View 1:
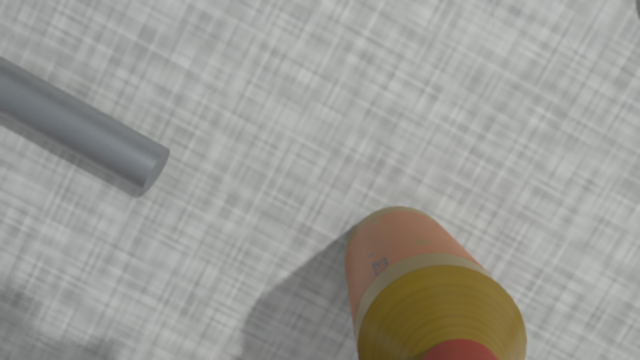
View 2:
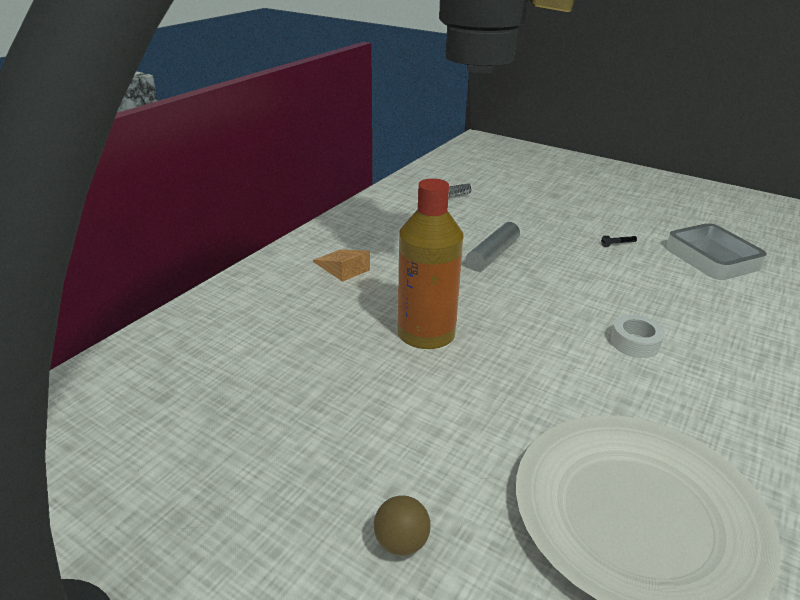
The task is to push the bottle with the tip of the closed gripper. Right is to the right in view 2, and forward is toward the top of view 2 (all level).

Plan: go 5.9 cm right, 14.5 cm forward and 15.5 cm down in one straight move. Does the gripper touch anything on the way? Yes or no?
No
